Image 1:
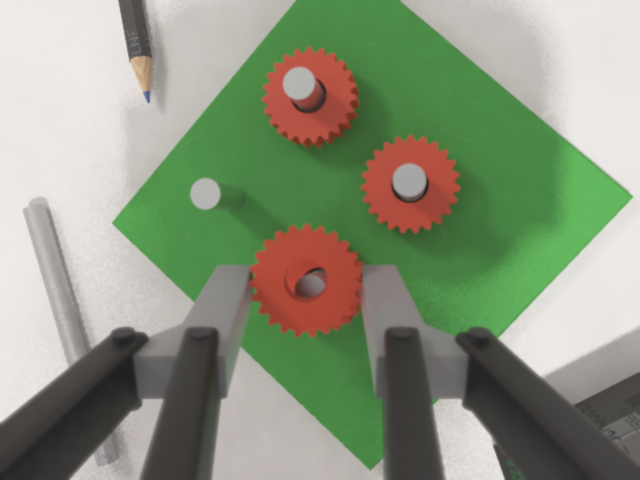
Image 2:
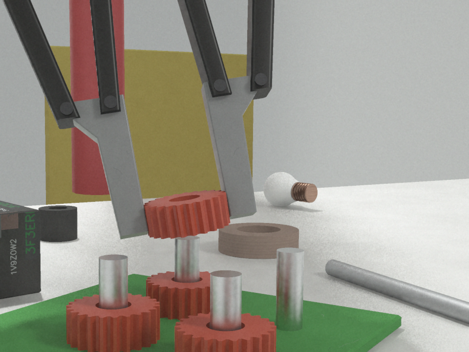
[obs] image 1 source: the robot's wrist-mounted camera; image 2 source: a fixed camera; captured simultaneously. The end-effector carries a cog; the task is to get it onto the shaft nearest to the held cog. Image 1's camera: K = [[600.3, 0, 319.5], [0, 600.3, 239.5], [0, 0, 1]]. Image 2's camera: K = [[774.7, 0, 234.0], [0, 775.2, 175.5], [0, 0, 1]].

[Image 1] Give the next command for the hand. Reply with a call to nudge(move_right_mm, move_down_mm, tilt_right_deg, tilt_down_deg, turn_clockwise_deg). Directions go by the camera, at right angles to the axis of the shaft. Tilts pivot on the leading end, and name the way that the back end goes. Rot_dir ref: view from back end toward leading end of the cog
nudge(0.2, 4.1, -9, 0, 0)
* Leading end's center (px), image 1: (306, 277)
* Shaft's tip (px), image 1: (310, 290)
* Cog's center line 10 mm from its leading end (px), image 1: (305, 280)
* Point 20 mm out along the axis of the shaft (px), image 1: (295, 299)
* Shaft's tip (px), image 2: (187, 237)
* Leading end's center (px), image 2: (189, 228)
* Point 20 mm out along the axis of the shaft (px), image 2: (187, 181)
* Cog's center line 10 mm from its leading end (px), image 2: (185, 200)
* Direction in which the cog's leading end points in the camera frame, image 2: [0.15, 0.98, 0.12]
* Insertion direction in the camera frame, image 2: [-0.01, 0.99, 0.10]
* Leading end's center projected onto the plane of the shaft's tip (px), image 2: (189, 239)
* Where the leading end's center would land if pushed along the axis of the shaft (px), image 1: (309, 276)
